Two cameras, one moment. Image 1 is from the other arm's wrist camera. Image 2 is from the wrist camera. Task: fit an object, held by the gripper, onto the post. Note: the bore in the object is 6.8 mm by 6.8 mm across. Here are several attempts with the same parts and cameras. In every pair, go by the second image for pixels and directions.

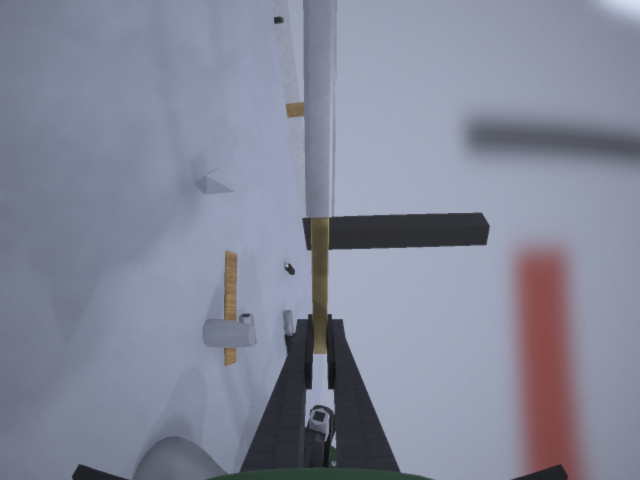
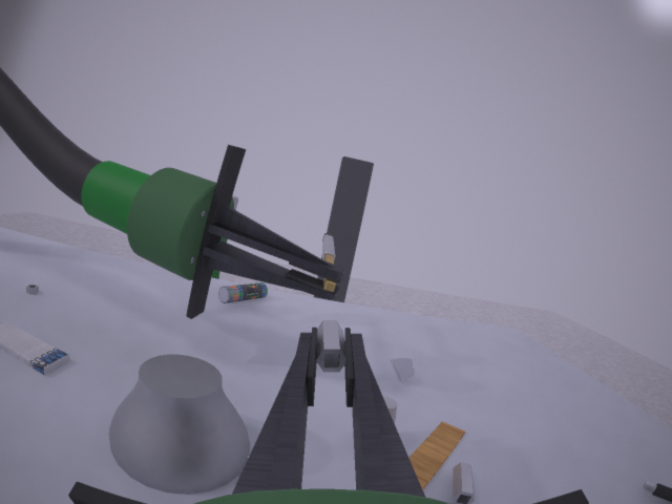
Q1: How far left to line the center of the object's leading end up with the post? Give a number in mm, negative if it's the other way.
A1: -1

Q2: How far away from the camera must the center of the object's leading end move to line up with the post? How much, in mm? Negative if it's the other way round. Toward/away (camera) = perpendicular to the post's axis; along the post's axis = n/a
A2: 0

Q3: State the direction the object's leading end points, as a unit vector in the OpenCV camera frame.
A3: [-0.05, -0.23, 0.97]

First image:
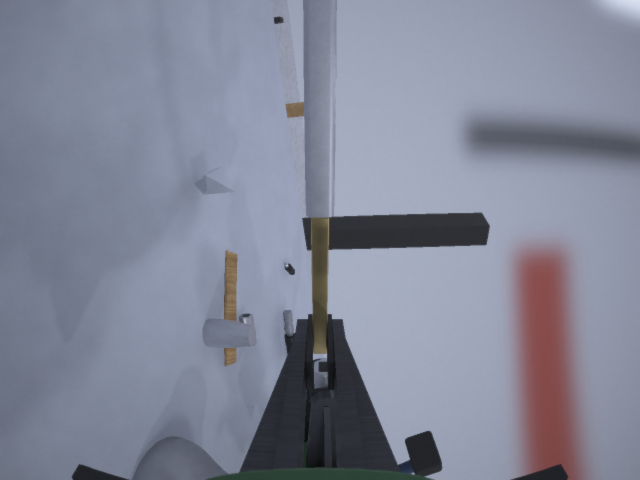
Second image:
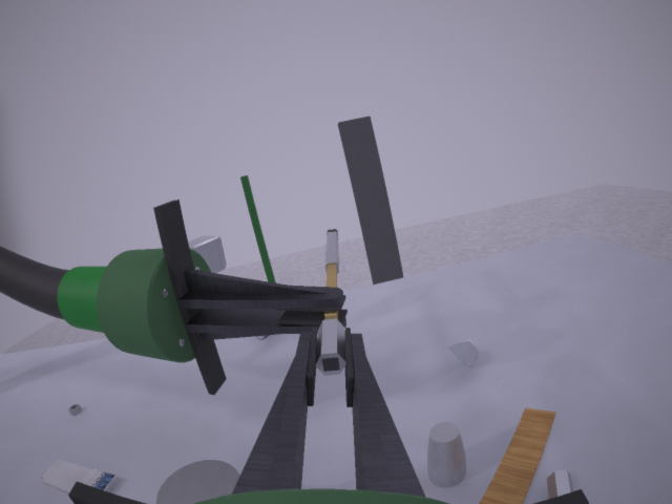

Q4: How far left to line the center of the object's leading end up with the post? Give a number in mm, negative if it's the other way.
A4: 0

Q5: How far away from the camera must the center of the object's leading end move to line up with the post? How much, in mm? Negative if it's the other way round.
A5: 3

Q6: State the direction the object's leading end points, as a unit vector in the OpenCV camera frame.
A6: [0.00, -0.32, 0.95]

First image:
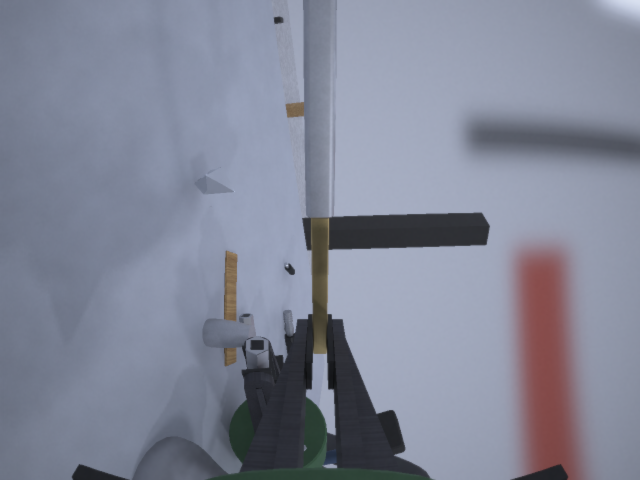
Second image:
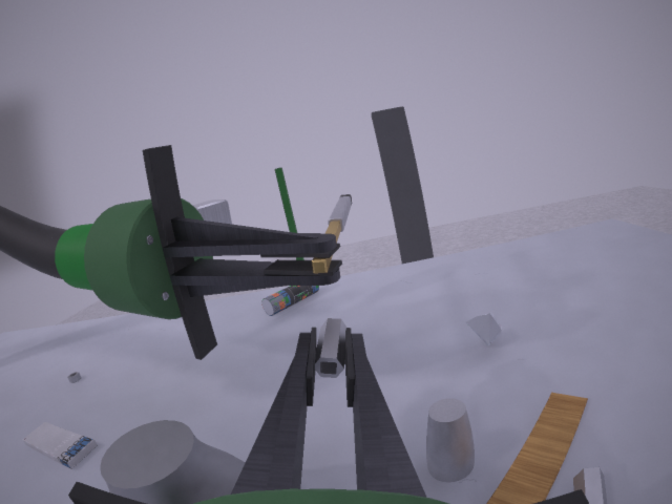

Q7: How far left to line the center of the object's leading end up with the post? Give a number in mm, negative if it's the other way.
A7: 14

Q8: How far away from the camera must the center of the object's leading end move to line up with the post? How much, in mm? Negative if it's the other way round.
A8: -28

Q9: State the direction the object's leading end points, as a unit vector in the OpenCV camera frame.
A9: [0.08, -0.41, 0.91]

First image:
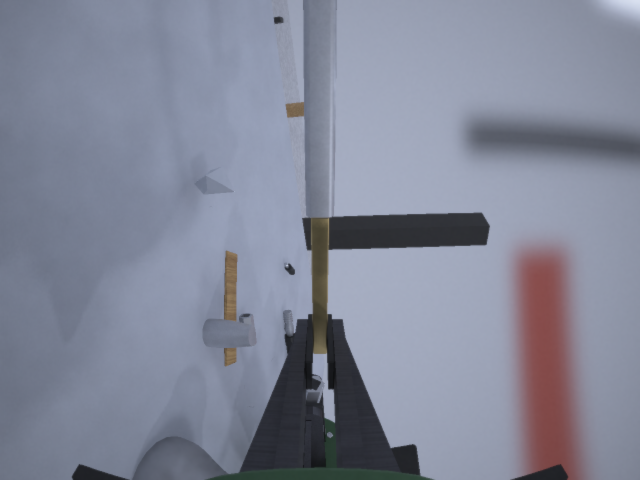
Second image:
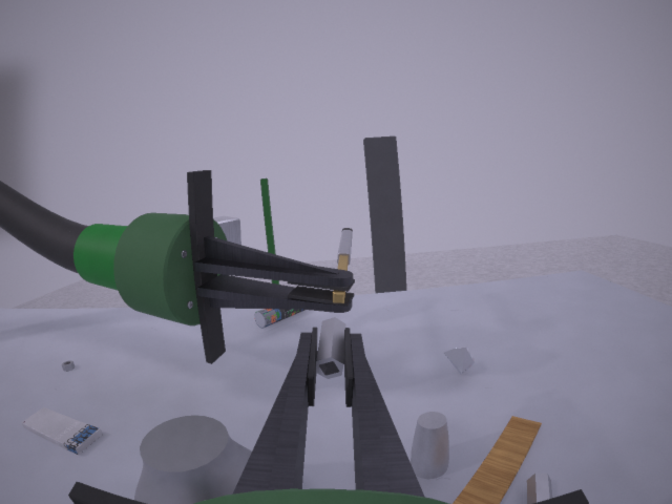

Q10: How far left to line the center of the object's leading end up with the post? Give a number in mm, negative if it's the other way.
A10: -1

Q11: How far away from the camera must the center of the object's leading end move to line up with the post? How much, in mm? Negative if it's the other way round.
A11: -4

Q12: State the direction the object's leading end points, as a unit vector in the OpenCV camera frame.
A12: [0.05, -0.42, 0.90]

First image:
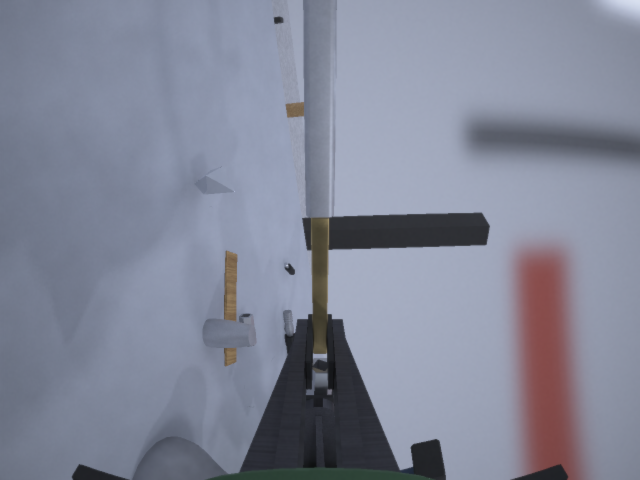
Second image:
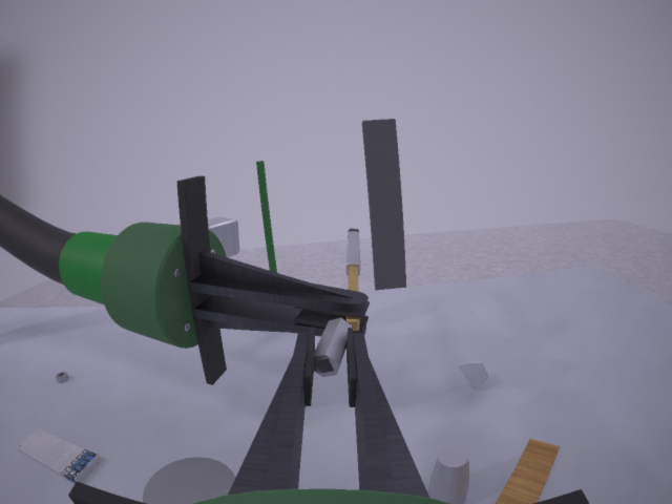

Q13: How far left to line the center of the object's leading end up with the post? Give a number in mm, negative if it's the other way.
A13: -6

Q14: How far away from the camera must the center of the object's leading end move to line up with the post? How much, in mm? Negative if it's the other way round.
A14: 1

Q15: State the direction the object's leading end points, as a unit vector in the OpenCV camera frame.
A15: [0.24, -0.37, 0.90]

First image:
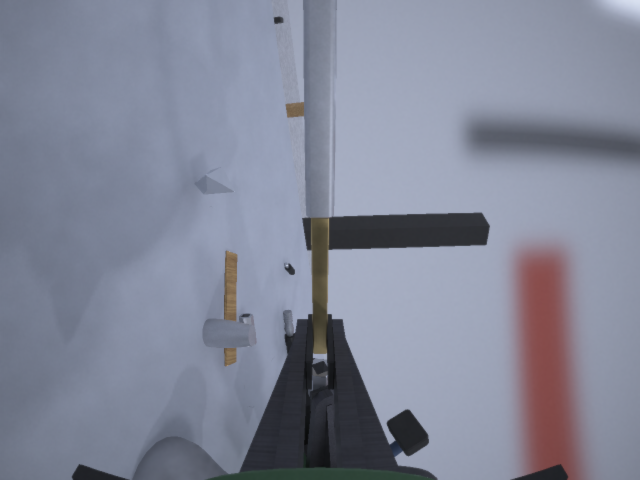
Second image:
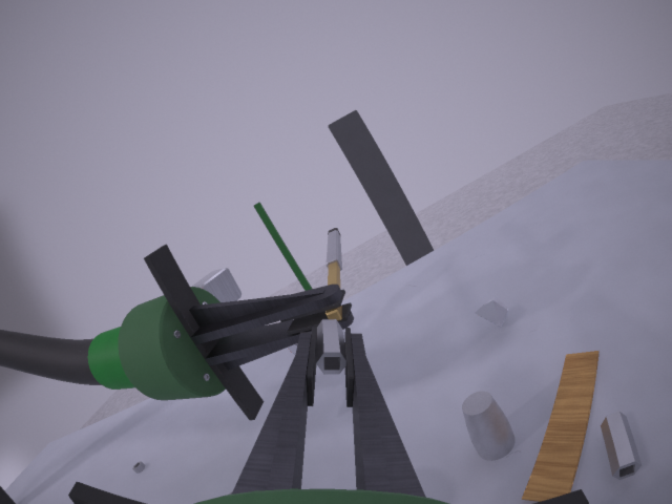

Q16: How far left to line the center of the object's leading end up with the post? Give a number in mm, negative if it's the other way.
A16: -2

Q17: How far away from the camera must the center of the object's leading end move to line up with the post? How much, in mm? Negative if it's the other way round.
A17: -1

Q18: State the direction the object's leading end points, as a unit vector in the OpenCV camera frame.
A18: [-0.06, -0.30, 0.95]
